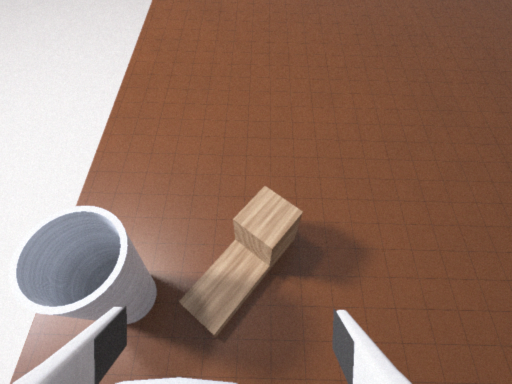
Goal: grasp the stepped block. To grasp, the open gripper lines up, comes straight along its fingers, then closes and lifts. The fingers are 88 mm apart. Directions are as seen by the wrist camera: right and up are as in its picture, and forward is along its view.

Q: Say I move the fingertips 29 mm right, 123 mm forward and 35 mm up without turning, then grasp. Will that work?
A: Yes
